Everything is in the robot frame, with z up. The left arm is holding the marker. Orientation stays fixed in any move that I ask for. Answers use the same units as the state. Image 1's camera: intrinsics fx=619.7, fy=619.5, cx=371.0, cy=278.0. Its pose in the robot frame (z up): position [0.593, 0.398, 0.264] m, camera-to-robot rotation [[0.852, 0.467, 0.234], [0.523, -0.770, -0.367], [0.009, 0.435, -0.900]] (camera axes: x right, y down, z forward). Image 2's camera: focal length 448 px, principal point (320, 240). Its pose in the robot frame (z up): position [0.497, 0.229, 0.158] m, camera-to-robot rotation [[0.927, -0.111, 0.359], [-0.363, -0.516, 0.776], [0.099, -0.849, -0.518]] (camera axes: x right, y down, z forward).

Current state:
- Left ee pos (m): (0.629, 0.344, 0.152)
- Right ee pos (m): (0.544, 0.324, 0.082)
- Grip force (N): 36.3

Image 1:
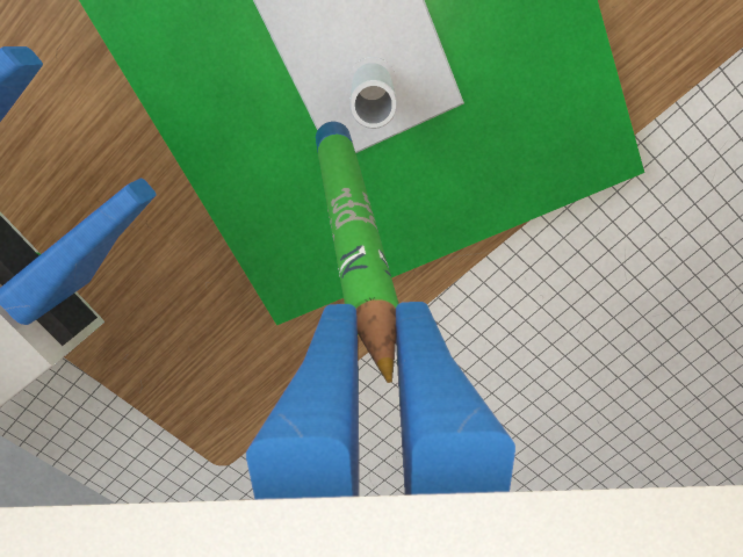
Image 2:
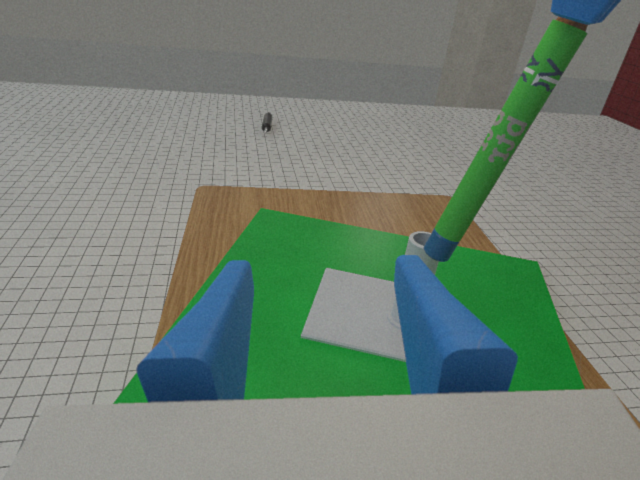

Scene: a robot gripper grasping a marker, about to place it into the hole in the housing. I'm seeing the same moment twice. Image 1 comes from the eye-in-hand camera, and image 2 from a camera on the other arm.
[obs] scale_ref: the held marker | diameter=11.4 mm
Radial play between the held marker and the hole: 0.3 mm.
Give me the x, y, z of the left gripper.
(0.629, 0.344, 0.152)
